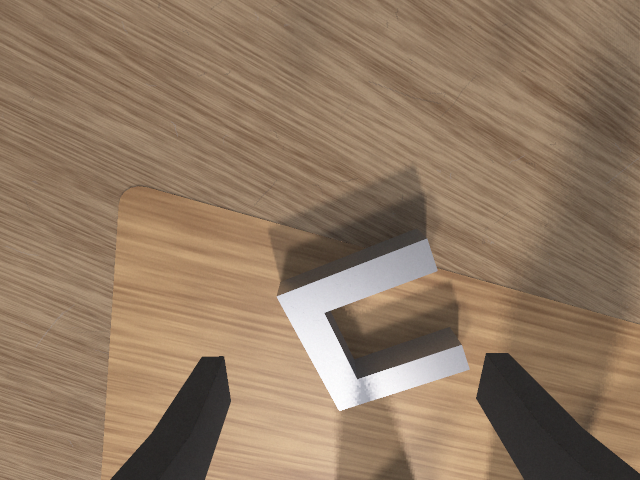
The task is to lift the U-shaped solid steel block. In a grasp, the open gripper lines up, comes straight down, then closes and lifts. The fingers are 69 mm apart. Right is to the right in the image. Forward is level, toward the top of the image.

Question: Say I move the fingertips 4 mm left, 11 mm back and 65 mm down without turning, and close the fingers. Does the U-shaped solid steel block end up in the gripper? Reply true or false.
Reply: true
